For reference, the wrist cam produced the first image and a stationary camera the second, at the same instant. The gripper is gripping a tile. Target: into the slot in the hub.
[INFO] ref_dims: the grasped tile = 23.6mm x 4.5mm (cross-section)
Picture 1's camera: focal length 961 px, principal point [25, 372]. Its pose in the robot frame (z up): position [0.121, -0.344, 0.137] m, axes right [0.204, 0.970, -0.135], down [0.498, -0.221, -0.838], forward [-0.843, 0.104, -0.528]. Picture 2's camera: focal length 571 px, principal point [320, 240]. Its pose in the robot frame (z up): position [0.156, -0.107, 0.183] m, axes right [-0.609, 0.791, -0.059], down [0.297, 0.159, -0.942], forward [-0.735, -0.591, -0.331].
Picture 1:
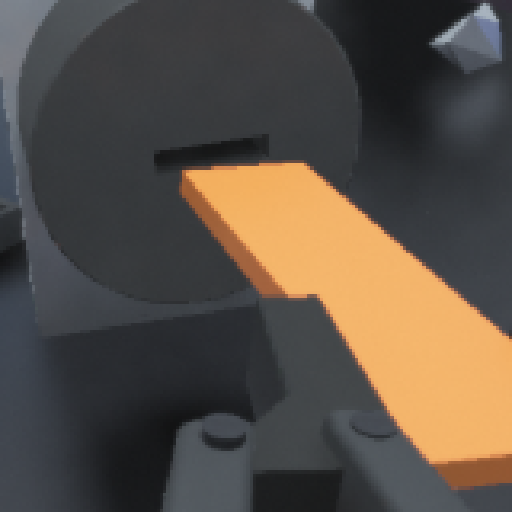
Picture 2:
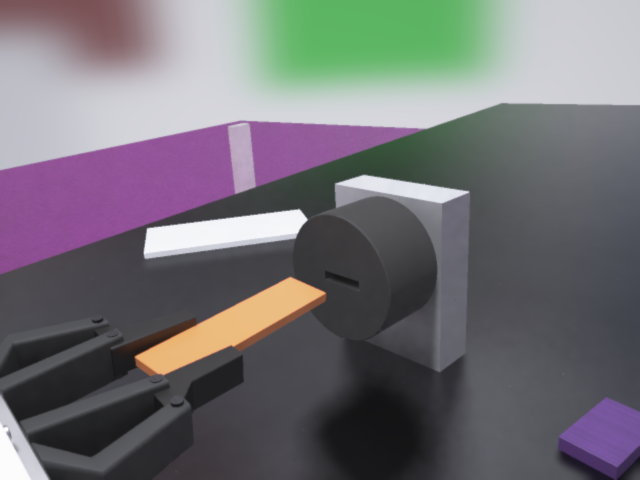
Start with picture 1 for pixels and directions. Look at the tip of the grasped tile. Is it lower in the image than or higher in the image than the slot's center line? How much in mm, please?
higher, 4.1 mm
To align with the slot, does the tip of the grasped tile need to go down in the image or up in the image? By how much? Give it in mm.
down, 4.1 mm
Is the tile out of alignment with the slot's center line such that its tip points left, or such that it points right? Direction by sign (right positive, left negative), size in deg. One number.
-5
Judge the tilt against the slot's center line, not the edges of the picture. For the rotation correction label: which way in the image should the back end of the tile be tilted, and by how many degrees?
Left, 5°
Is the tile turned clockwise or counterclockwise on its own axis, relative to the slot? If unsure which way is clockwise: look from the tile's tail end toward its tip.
clockwise
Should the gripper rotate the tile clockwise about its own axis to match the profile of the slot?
no
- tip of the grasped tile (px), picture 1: [241, 177]
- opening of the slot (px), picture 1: [211, 155]
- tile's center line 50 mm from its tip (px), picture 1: [359, 297]
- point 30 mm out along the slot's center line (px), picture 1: [249, 208]
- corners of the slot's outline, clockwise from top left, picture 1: [153, 152], [268, 134], [268, 158], [155, 176]
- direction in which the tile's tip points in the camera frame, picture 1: [-0.16, -0.52, 0.84]
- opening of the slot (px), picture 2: [341, 280]
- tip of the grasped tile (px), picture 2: [307, 288]
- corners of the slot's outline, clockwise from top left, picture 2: [324, 270], [358, 281], [359, 291], [325, 279]
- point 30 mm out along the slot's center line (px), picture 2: [300, 299]
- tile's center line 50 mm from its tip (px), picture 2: [232, 330]
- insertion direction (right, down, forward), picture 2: [0.71, -0.27, 0.65]
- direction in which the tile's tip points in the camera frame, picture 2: [0.65, -0.30, 0.70]
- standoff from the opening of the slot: 24.5 mm
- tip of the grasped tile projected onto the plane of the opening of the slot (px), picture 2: [341, 273]
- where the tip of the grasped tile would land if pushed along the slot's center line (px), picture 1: [211, 137]
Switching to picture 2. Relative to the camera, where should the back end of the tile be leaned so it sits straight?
Away from the camera
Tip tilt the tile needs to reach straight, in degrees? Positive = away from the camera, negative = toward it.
-4°
